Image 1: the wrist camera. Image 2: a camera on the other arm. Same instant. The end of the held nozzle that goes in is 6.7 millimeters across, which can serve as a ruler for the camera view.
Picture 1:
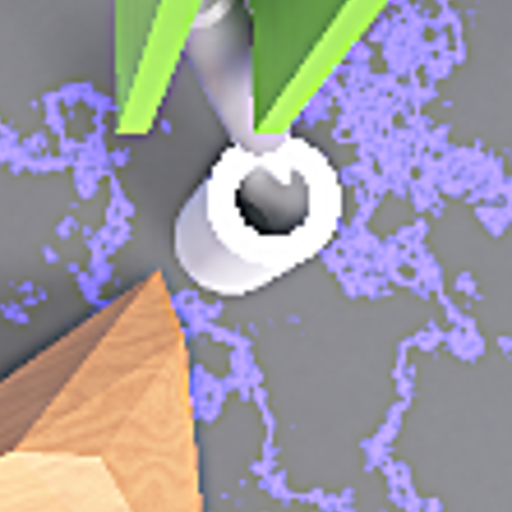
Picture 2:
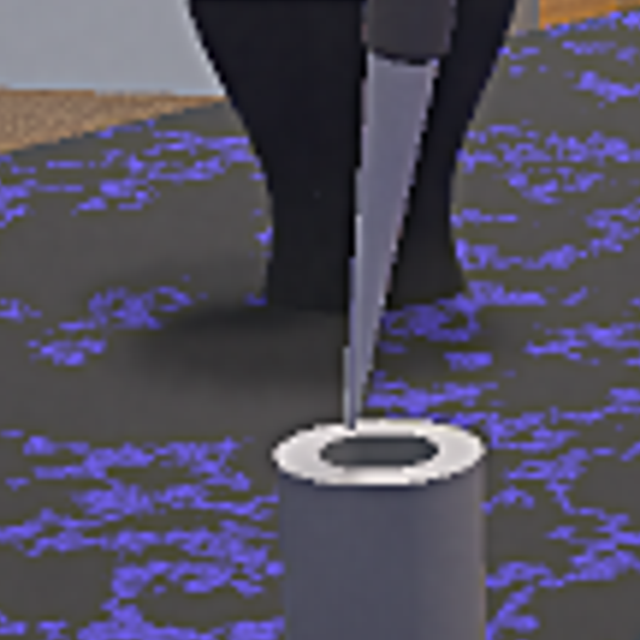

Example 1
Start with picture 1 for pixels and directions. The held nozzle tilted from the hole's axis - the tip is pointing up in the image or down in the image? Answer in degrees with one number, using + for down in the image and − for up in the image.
1
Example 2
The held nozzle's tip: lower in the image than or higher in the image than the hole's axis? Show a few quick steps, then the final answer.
Tip at [284, 179], hole at [273, 199]
Gap along the axis ≈ 3.1 mm
Pushed straight in, it lands at [281, 182]
Its miss has a component of 17.0 px up in the image
Scale that way ≈ 6.08 px/mm
Offset = 17.0 / 6.08 = 2.8 mm
=> Higher
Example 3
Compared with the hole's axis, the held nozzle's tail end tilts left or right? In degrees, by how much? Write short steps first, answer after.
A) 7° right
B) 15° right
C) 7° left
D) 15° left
Tip at [284, 179]
50 mm back along its center line: [252, 112]
If it were straight, that would be at [354, 116]
The difference has a component of 98.9 px left
At about 7.68 px/mm, that's 98.9 / 7.68 = 12.9 mm
Its tail end leans asin(12.9 / 50) = 15° that way, so its tip points right
=> D
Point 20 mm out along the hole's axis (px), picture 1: [296, 179]
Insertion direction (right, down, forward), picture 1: [0.00, 0.13, 0.99]
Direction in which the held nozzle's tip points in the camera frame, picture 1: [0.26, 0.14, 0.96]
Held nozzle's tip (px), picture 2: [349, 426]
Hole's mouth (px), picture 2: [378, 451]
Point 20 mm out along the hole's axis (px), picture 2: [372, 260]
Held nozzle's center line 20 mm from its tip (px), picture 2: [375, 247]
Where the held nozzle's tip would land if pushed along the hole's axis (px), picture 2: [350, 455]
